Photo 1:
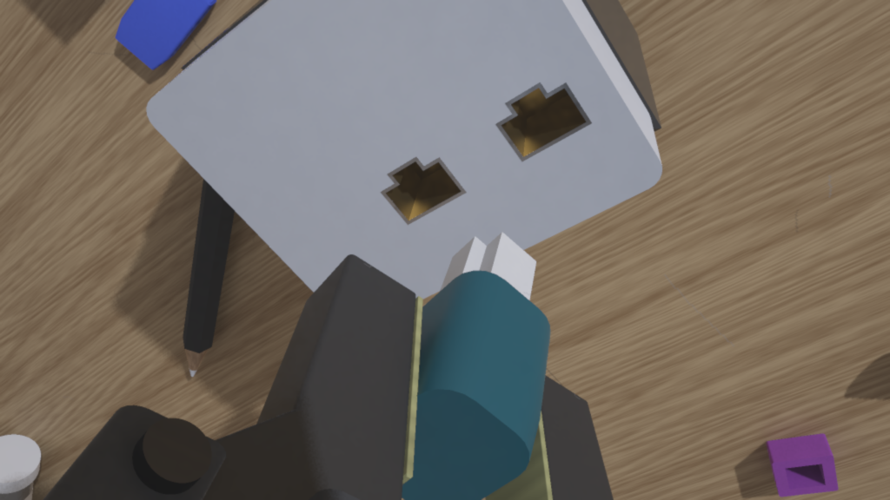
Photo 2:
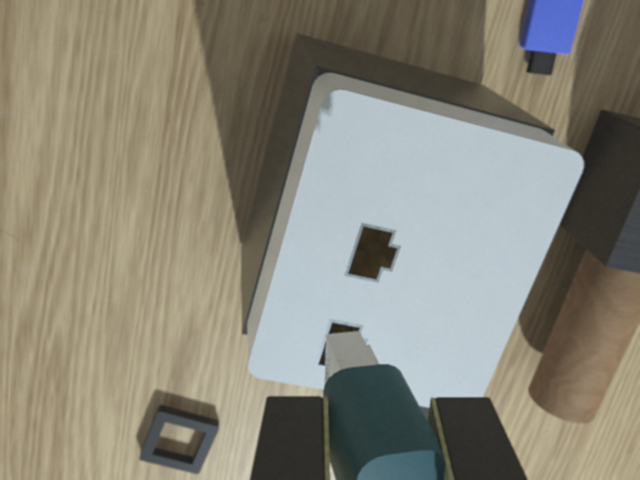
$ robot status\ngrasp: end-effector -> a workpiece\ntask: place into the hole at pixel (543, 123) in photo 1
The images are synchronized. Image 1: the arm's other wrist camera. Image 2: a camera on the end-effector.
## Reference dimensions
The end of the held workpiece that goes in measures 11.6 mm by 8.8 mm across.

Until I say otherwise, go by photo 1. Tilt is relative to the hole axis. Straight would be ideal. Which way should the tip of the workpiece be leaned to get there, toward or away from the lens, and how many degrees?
Toward the lens, 5°
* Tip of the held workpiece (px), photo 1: (492,269)

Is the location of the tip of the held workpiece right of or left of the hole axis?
Left

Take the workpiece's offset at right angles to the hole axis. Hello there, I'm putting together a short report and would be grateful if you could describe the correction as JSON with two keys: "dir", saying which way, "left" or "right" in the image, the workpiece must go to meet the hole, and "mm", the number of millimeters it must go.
{"dir": "right", "mm": 5.6}
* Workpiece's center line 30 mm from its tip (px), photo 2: (387,466)
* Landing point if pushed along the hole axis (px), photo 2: (327,297)
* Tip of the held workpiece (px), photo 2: (341,357)
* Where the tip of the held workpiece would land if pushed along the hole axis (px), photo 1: (503,185)

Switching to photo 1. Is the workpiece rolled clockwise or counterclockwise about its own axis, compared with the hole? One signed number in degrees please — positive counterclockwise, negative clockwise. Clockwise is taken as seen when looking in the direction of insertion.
+15

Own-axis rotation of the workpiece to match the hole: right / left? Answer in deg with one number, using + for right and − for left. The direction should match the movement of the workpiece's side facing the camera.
+15
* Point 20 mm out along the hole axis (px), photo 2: (351,398)
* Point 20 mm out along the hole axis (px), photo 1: (540,185)

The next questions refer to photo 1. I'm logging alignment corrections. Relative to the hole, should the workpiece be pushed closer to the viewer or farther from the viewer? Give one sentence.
It should be pushed closer to the viewer.

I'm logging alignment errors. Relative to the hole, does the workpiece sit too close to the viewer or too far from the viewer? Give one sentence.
It sits too far from the viewer.
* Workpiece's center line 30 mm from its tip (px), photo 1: (453,412)
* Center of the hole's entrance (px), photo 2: (338,346)
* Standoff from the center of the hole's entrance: 24.2 mm
